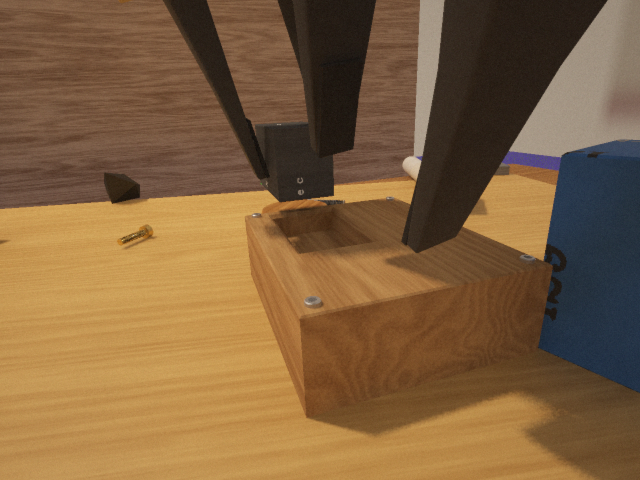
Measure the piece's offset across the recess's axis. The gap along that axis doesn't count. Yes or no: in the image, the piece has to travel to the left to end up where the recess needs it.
No
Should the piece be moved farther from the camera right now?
No
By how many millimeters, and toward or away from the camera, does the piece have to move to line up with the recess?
42 mm toward the camera.
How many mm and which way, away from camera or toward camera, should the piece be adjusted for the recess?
42 mm toward the camera.
